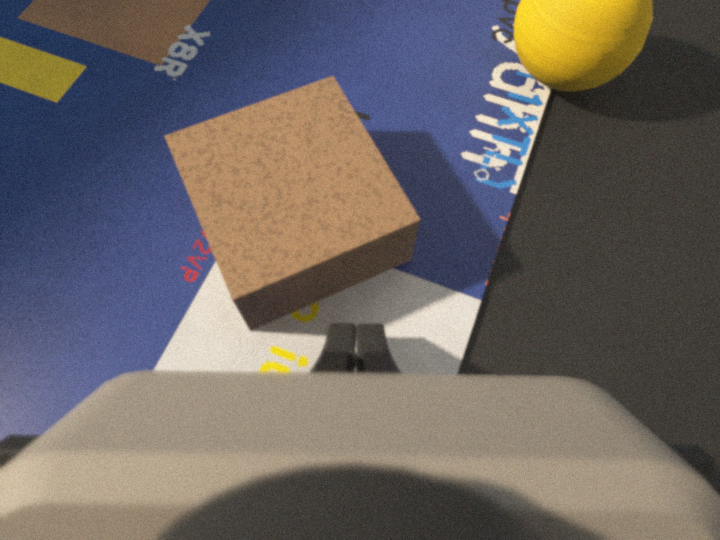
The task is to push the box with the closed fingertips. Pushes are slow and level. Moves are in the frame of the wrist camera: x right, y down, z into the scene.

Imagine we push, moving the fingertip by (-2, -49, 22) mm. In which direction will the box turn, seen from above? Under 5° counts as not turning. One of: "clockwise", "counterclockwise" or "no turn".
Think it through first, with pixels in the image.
The push goes from (356, 340) to (350, 198).
In the image, it goes mostly up.
The center of mass is at (292, 200). Projected to the push's height, it's at (294, 210).
The push's line passes right of the center of mass.
Pushing up, right of the center of mass, turns it counterclockwise.
Answer: counterclockwise

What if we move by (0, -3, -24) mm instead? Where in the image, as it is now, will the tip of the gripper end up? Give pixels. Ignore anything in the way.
(355, 341)

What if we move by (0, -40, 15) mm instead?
(356, 220)

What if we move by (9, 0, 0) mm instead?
(384, 340)
